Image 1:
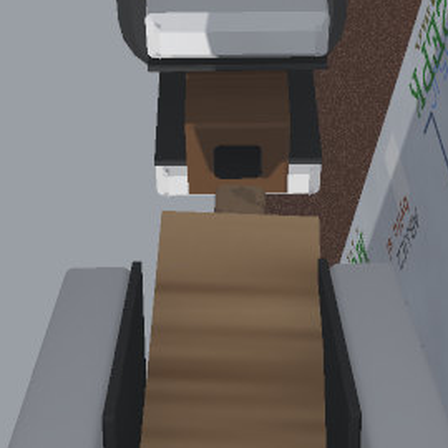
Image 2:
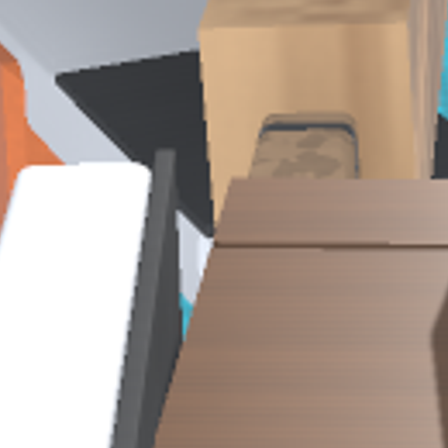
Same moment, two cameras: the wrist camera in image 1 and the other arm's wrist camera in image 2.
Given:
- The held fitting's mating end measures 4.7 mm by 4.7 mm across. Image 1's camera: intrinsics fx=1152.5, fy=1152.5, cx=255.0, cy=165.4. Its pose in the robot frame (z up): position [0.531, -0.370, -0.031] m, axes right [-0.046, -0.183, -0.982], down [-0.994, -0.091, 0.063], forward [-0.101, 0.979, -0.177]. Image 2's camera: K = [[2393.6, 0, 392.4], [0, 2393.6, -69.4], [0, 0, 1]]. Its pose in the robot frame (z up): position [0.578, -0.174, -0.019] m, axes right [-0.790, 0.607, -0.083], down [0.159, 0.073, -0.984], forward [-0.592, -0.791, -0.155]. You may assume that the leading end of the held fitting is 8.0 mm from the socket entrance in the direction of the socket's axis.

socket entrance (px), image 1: (237, 162)
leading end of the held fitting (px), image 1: (239, 201)
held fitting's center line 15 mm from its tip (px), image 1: (235, 333)
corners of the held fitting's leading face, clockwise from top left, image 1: (215, 183), (265, 185), (263, 218), (214, 216)
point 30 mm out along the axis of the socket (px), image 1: (243, 424)
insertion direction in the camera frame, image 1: [-0.03, -0.73, 0.69]
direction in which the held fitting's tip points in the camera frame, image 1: [0.01, -0.73, 0.68]
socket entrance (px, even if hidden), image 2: (354, 285)
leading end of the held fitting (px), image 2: (300, 209)
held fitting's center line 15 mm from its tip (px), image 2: (327, 82)
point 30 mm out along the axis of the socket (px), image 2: (390, 46)
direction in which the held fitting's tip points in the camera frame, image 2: [-0.06, 0.34, -0.94]
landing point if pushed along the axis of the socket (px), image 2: (283, 285)
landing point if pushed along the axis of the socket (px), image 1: (238, 140)

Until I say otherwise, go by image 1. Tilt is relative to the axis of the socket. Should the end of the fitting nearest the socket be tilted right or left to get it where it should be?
left

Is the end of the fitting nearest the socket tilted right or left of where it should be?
right

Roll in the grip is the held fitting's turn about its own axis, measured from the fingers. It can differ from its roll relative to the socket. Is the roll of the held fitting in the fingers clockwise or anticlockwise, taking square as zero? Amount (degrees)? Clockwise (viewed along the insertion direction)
2 degrees clockwise

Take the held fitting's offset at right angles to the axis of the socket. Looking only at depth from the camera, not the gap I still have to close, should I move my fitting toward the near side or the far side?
Toward the far side.

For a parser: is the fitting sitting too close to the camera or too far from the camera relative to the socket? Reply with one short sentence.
It is too close to the camera.

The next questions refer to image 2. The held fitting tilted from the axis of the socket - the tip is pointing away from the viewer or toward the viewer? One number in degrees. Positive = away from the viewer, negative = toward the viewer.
2

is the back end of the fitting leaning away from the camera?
no
